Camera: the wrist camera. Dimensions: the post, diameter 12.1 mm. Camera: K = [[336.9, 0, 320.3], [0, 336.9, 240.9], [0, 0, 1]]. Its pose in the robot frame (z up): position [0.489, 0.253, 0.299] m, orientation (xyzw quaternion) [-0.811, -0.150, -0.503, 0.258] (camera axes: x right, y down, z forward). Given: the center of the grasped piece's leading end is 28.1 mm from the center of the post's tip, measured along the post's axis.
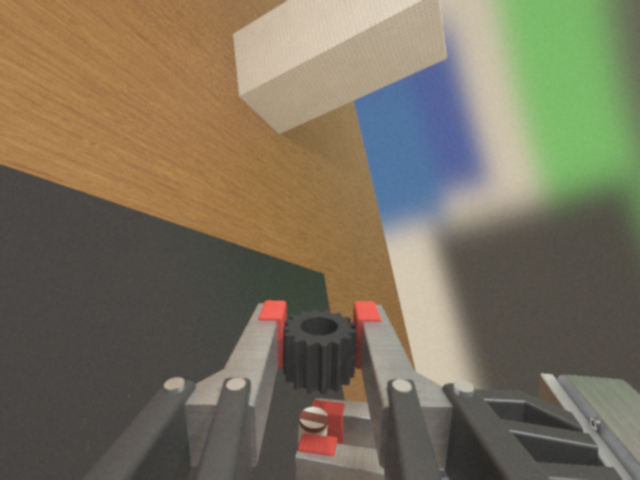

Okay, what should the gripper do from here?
Tilt the grasped piece's rear end 3° right, pivoting on its leading end. Move the grasped piece 8.2 mm away from the camera. Then slide it straight on.
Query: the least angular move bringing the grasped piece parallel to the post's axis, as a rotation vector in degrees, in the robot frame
[1, 3, -2]
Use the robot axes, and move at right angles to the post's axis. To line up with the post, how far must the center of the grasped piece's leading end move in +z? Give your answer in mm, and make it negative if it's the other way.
-2.7
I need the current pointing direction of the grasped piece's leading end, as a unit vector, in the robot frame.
[0.66, -0.66, -0.36]
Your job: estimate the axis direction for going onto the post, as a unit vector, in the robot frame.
[0.62, -0.67, -0.40]
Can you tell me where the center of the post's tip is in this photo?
(313, 417)
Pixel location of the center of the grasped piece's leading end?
(318, 370)
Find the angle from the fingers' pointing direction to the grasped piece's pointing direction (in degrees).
90
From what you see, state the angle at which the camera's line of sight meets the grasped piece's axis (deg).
55
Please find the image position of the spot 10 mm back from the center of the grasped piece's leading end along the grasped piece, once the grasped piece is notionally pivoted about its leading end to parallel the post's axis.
(320, 346)
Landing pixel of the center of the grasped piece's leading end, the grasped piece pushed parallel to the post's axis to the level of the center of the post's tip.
(314, 432)
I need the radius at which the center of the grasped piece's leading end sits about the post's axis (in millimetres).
8.2
